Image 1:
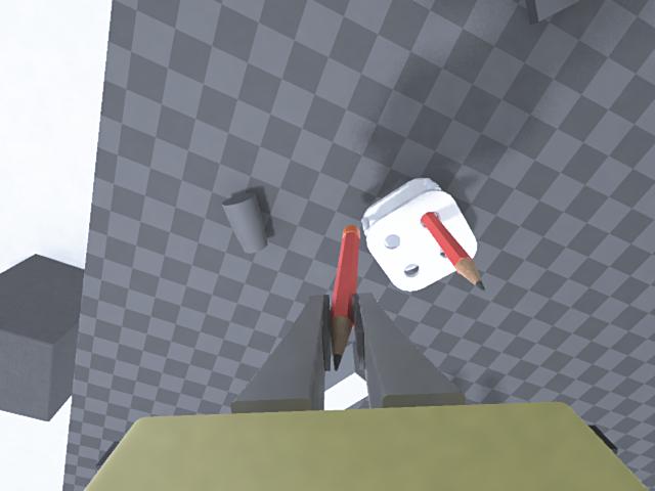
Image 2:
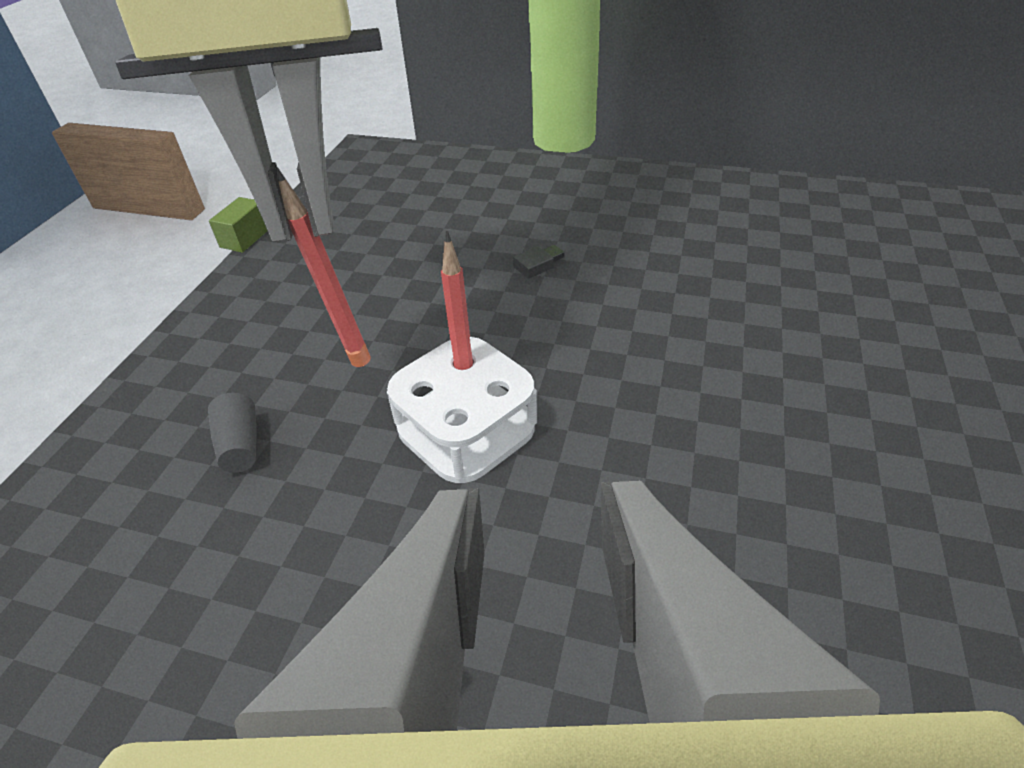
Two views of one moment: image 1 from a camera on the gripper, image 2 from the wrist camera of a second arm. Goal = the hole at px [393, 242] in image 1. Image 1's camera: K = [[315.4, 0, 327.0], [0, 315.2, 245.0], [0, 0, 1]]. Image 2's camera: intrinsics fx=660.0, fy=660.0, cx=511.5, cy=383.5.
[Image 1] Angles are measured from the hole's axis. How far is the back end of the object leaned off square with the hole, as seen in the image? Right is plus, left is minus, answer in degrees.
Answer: -6°

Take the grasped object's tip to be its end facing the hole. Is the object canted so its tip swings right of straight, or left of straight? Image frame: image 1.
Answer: Right

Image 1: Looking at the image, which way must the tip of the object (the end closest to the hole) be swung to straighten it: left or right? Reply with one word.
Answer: left

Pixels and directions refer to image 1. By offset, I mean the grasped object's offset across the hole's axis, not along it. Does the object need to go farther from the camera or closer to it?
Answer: Farther from the camera, by 21.2 mm.

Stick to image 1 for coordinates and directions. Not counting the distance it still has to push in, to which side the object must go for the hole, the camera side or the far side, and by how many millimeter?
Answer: To the far side, 21.2 mm.

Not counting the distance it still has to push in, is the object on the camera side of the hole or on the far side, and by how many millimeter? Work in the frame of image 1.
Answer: On the camera side, 21.2 mm.

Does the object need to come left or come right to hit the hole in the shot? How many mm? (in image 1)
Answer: Right, 23.2 mm
